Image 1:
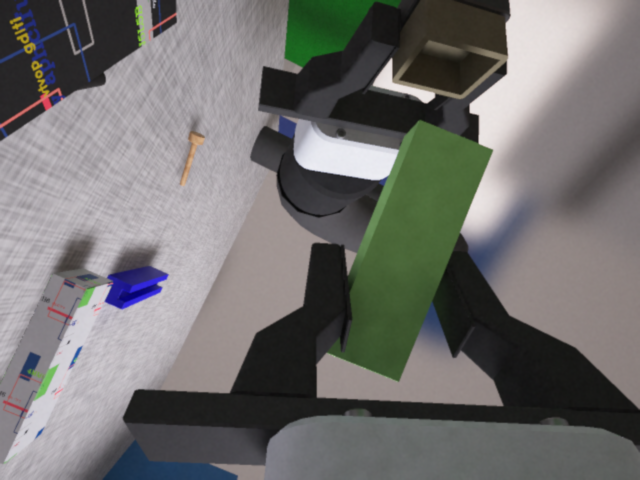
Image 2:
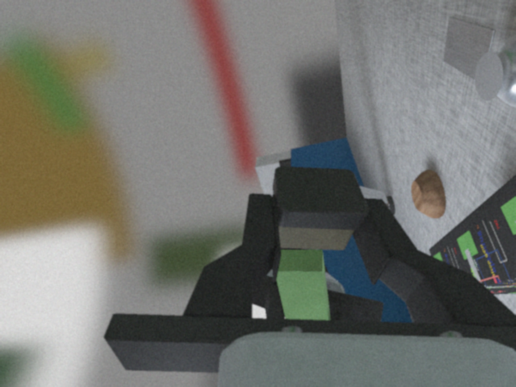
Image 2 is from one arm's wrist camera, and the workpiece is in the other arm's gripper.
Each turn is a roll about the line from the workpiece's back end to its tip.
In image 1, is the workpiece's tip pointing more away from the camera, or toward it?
away
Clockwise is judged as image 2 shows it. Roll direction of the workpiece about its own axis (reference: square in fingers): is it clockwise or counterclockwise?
clockwise
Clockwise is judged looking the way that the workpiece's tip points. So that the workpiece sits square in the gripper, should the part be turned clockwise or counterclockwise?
clockwise
